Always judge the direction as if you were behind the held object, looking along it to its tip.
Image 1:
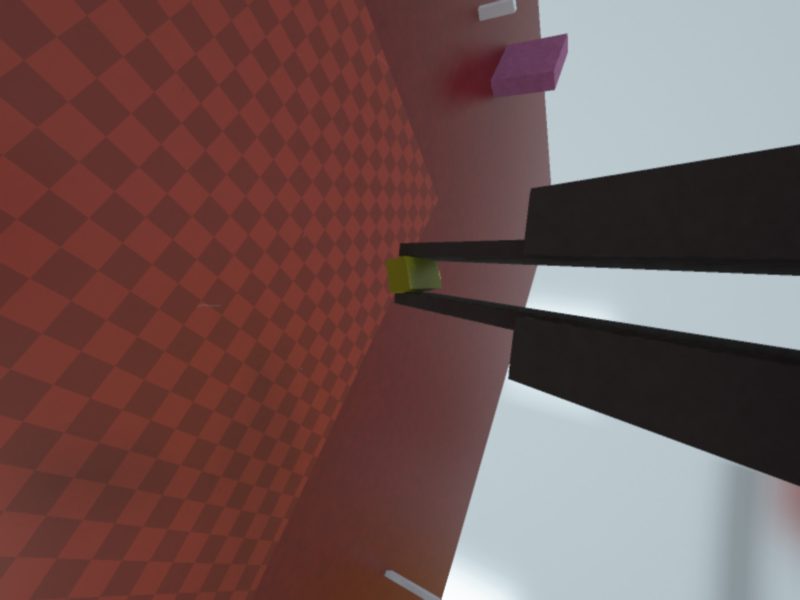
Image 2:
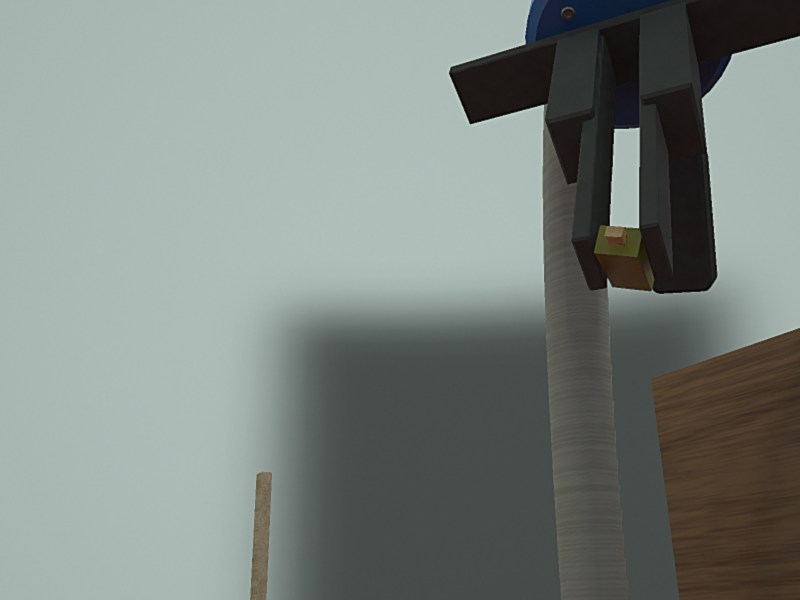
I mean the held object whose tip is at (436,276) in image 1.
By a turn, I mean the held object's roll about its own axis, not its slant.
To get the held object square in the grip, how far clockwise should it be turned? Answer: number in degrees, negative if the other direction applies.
16
